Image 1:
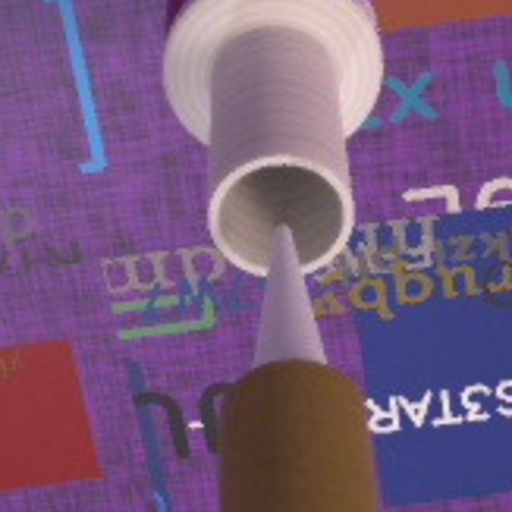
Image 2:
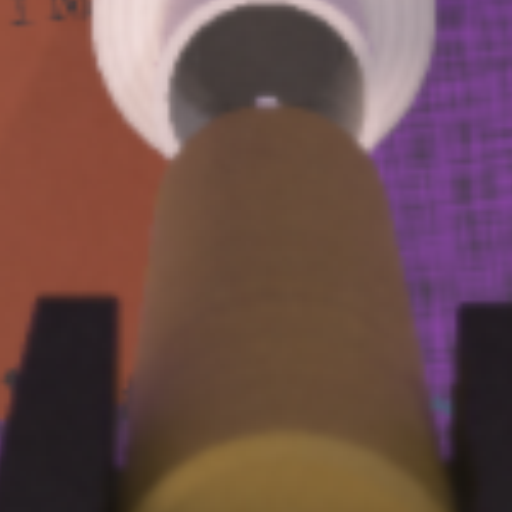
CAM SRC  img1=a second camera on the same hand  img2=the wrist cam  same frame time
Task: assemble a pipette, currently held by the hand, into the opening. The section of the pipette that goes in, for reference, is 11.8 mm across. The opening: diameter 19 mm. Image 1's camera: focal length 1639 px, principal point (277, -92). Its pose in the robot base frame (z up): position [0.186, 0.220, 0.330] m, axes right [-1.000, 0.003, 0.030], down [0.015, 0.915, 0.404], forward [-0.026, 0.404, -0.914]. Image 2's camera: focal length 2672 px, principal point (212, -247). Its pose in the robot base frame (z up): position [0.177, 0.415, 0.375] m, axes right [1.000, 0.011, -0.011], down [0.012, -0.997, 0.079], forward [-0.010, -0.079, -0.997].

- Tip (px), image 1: (282, 231)
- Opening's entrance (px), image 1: (281, 217)
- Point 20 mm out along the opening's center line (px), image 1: (285, 300)
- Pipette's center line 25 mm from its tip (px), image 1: (288, 339)
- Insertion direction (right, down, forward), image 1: [-0.03, -0.40, 0.91]
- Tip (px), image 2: (267, 108)
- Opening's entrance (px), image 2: (267, 100)
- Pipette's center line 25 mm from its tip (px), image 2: (269, 173)
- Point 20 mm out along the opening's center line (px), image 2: (269, 147)
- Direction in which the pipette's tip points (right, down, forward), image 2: [0.01, -0.09, 1.00]
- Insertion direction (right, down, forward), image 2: [0.01, -0.08, 1.00]
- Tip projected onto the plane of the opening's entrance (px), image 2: (266, 100)
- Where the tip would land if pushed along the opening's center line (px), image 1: (281, 217)

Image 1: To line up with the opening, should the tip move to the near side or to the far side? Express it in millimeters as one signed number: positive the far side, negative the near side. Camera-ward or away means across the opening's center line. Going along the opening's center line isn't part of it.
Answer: 0.0

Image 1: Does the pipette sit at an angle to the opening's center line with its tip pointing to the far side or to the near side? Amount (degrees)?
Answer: 0.4° to the far side

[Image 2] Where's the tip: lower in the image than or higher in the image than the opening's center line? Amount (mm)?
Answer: 0.0 mm
